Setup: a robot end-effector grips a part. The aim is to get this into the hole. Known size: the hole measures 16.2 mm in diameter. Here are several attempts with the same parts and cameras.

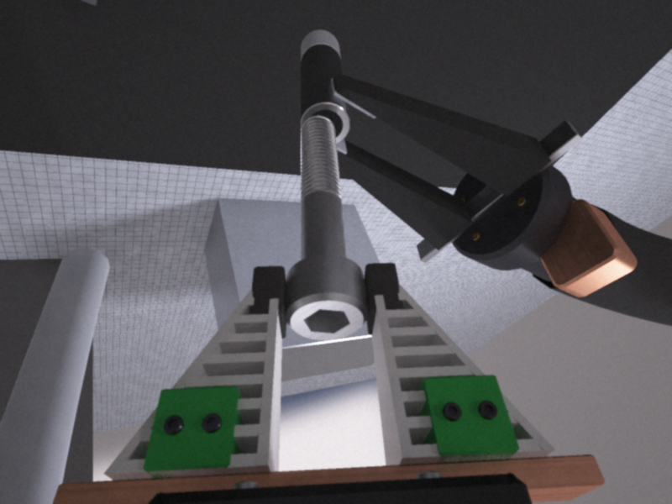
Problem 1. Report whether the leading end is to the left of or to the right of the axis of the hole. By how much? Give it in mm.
Left, 3.5 mm

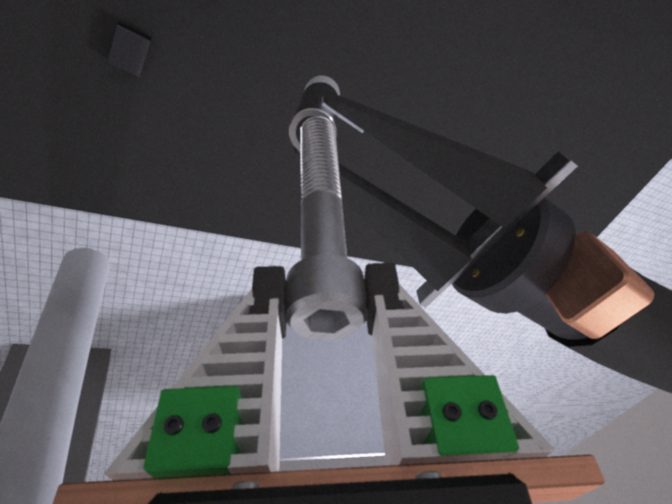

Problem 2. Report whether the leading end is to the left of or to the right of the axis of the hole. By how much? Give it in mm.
Right, 2.1 mm

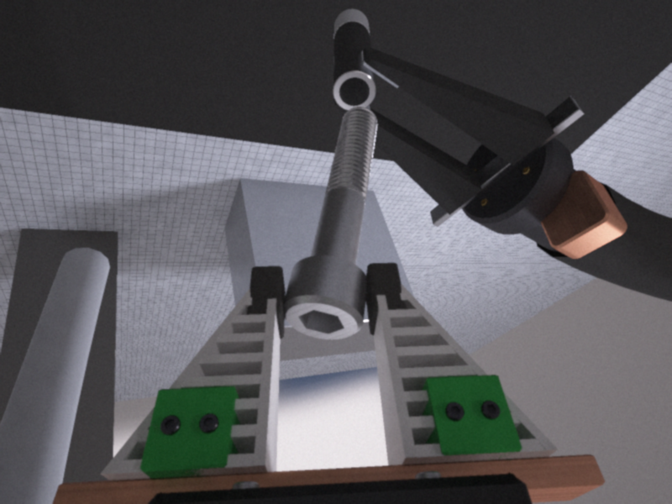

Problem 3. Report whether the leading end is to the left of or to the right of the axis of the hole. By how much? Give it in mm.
Right, 2.1 mm

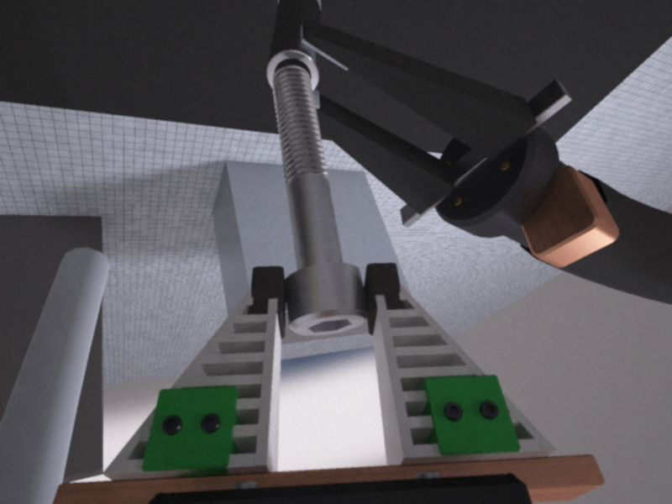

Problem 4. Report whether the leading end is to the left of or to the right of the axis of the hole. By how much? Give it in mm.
Left, 0.5 mm
